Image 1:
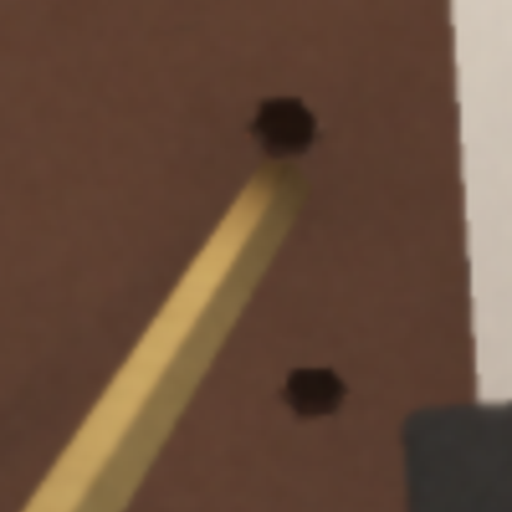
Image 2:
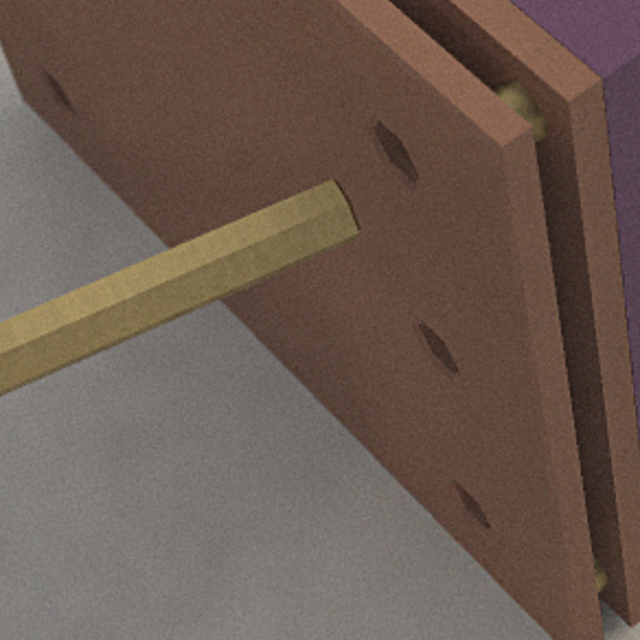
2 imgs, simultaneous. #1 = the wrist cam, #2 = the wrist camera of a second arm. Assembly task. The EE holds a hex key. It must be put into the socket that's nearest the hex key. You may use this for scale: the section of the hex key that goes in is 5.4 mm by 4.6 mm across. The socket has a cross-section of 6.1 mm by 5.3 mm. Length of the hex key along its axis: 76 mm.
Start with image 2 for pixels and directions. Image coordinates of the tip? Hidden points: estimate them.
(348, 207)

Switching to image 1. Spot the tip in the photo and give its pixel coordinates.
(282, 185)

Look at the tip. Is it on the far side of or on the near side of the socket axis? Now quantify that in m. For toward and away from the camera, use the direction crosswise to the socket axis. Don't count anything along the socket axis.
Far side, 0.0030 m

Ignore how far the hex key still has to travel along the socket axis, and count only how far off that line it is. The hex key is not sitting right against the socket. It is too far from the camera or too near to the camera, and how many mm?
Too far from the camera, by 3.0 mm.

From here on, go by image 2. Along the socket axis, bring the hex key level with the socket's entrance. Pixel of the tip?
(395, 176)

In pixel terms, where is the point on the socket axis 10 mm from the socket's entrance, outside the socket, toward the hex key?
(286, 224)

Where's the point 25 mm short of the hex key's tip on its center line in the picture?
(35, 344)

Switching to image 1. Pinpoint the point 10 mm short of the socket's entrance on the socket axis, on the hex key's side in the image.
(280, 178)

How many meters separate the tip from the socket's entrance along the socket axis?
0.0046 m

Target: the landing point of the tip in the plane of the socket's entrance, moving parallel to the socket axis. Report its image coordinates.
(284, 163)

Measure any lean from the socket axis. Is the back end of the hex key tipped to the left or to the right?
left

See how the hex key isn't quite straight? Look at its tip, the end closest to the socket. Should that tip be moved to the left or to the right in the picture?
Left

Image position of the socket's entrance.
(284, 131)

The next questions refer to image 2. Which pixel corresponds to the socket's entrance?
(392, 153)

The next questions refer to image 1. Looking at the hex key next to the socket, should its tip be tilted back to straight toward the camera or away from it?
Its tip should be tilted back away from the camera.

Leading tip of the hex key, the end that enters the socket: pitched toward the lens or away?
Toward the lens

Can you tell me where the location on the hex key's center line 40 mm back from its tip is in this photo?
(118, 444)

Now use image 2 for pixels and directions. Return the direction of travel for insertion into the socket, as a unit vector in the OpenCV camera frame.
[0.72, -0.54, 0.43]
